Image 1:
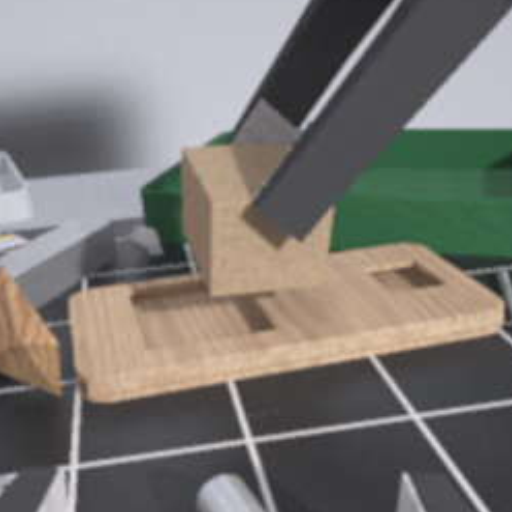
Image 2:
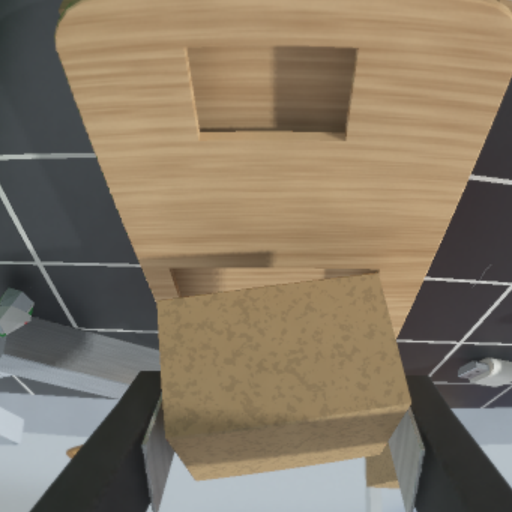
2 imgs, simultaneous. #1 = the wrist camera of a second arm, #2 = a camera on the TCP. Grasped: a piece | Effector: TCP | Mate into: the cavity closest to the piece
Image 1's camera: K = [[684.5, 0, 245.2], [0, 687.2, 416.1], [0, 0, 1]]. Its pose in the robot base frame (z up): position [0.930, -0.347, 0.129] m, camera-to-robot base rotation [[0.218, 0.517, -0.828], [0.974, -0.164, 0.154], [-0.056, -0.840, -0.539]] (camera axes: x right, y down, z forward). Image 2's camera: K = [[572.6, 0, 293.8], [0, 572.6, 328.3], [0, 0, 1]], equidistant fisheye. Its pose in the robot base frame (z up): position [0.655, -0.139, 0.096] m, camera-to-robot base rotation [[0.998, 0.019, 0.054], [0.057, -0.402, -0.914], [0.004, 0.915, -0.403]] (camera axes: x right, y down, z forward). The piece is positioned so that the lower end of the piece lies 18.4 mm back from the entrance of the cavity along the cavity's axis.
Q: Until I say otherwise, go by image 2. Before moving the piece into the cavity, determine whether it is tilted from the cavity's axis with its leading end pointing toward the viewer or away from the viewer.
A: away
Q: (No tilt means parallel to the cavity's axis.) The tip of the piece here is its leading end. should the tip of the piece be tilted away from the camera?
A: no
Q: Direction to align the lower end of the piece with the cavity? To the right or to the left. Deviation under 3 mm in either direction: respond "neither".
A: neither
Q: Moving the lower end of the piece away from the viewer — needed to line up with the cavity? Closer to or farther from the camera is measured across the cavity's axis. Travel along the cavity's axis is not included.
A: yes
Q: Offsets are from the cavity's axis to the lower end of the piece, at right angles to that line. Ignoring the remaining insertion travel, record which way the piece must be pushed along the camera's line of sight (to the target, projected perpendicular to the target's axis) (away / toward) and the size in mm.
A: Away, 24.8 mm
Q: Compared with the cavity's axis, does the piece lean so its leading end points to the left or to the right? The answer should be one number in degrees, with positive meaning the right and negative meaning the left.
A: -9
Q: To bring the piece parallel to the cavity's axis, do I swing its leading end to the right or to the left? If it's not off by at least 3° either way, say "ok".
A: right
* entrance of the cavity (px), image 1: (196, 308)
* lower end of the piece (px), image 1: (249, 257)
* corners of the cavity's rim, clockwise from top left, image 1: (126, 290), (238, 273), (277, 329), (145, 351)
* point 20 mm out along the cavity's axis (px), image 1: (191, 263)
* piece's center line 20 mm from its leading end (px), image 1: (251, 212)
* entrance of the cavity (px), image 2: (274, 306)
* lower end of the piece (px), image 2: (270, 326)
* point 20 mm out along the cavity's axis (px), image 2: (274, 361)
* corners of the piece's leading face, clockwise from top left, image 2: (159, 300), (375, 272), (356, 346), (185, 369)
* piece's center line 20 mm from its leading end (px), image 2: (280, 390)
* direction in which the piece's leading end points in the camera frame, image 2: [-0.15, -0.88, 0.45]
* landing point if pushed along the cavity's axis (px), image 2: (271, 270)
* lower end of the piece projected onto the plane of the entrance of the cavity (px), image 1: (251, 298)
